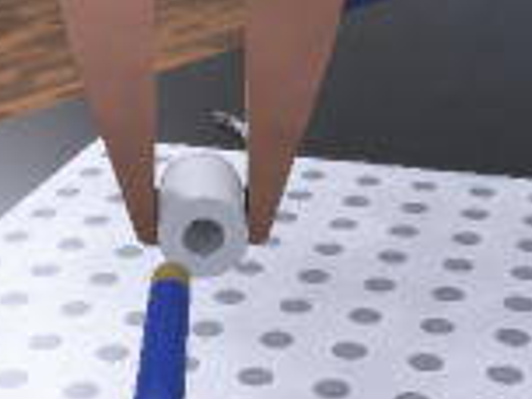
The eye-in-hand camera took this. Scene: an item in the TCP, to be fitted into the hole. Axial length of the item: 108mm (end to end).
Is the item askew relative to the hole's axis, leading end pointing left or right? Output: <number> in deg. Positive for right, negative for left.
+2
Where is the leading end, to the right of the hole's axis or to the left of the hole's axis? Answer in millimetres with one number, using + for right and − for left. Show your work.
Leading end at (171, 278), hole at (203, 238)
Gap along the axis ≈ 20.3 mm
Pushed straight in, it lands at (171, 239)
Its miss has a component of 32.4 px left
Scale that way ≈ 4.22 px/mm
Offset = 32.4 / 4.22 = 7.7 mm
=> -7.7
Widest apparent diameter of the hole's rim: 42 px
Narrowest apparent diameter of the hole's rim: 38 px
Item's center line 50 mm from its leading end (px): (161, 380)
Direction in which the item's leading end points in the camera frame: [0.04, -0.37, 0.93]
